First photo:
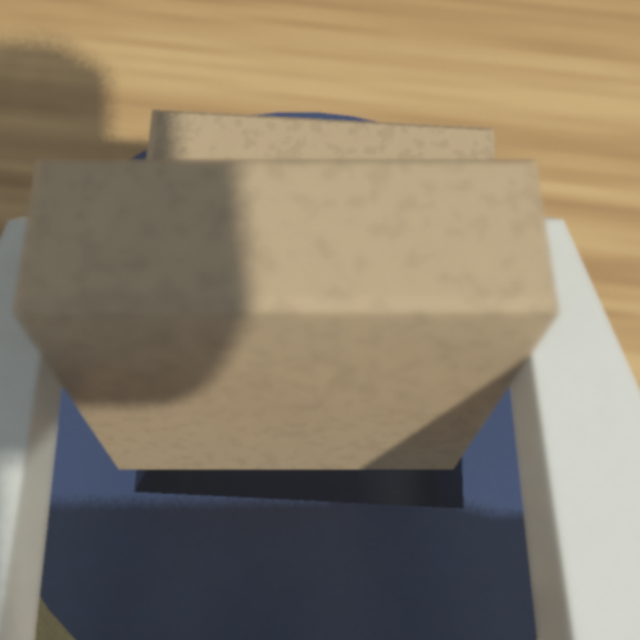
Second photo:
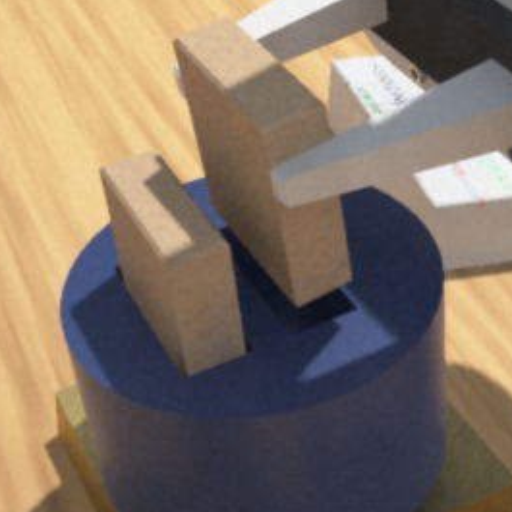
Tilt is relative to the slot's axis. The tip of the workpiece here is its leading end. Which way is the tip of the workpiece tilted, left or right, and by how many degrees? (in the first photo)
Right, 2 degrees
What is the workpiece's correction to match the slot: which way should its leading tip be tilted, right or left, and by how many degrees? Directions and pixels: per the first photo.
Left, 2 degrees
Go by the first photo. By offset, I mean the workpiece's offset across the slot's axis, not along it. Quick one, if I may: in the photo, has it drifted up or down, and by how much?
Up, 0.6 mm
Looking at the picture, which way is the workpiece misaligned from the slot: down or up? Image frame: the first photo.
Up
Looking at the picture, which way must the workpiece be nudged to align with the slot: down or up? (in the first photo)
Down
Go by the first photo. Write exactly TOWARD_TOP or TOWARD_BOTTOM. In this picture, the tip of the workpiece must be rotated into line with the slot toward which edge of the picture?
TOWARD_TOP
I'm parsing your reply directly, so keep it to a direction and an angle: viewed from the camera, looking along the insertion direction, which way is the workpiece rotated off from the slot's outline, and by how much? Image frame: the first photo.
counterclockwise 2°
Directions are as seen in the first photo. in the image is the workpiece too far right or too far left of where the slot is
too far left
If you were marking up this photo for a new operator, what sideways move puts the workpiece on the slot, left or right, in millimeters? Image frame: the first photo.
Right, 2.1 mm
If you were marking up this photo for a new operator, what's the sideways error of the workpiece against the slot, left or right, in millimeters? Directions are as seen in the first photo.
Left, 2.1 mm
